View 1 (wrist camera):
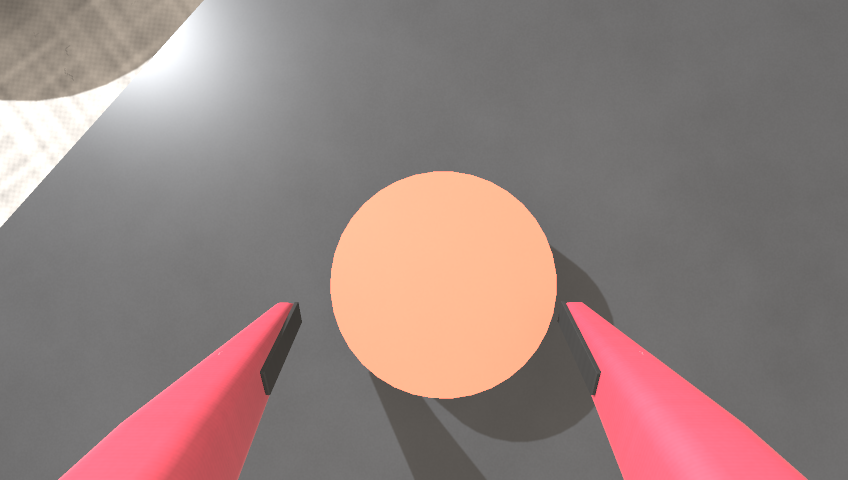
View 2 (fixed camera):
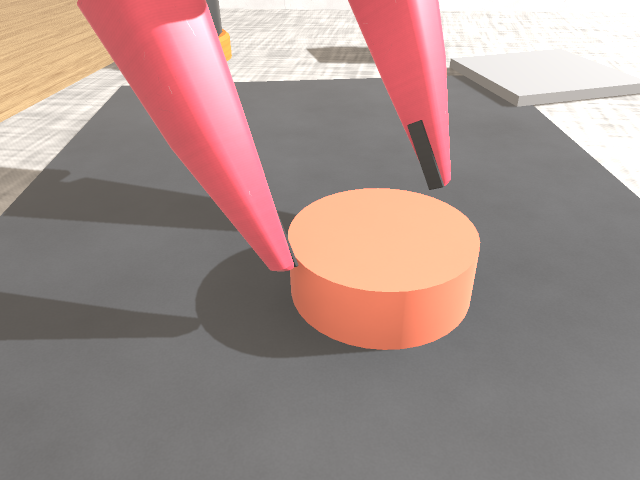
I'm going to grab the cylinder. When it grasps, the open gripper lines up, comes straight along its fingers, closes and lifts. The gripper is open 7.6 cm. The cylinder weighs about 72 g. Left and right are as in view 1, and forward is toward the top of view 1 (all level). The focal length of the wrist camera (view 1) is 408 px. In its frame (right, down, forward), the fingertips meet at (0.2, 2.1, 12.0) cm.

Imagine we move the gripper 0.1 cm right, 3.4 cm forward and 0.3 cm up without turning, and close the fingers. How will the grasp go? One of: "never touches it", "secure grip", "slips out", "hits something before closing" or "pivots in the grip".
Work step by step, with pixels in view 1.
Open fingertips: (303, 196) and (563, 195)
Their height above the table: 2.5 cm
Way in: clear.
The fingers overlap it by 0.1 cm from their tips.
They meet a corner or a slope.
That's too steep for friction to hold.
Answer: slips out

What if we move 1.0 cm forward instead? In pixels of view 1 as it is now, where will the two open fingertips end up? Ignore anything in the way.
(300, 276) and (557, 275)

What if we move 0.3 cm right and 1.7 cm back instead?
(311, 369) and (571, 369)

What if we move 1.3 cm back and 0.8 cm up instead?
(290, 361) and (568, 360)

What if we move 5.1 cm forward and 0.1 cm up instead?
(301, 140) and (557, 138)

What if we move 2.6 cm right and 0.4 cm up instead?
(386, 313) and (654, 312)
